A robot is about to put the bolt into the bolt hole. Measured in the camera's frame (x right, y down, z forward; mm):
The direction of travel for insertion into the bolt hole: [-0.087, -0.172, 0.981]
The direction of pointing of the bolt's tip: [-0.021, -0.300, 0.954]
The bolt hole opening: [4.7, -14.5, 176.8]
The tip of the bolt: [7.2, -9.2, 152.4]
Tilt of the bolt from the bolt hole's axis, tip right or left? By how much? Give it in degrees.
right, 4°
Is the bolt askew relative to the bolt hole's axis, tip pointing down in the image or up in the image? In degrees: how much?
up, 7°
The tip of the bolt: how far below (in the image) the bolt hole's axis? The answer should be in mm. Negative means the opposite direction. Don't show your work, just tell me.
1.0
